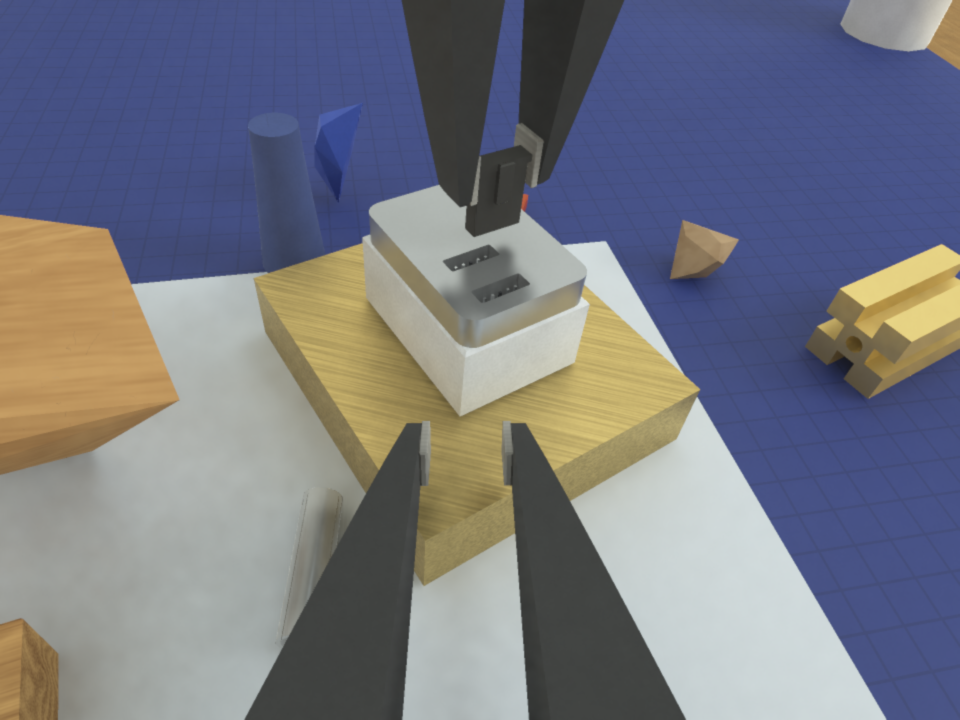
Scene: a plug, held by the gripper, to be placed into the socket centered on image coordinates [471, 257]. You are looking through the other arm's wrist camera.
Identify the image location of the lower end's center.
[492, 225]

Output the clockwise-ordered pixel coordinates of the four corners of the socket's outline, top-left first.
[441, 260], [489, 244], [500, 254], [452, 272]

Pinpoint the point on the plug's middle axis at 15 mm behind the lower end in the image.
[497, 179]

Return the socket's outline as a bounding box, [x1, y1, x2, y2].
[441, 244, 500, 272]

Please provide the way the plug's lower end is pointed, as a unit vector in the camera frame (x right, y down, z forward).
[-0.08, 0.68, 0.73]

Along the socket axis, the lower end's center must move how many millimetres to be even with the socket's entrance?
5.4 mm

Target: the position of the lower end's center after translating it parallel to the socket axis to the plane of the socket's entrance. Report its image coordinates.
[490, 241]

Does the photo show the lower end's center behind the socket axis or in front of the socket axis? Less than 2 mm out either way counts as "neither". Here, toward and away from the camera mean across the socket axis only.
Behind

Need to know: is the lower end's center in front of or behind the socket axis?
Behind

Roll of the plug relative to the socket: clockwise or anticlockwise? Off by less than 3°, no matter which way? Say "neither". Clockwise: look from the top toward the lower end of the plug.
neither
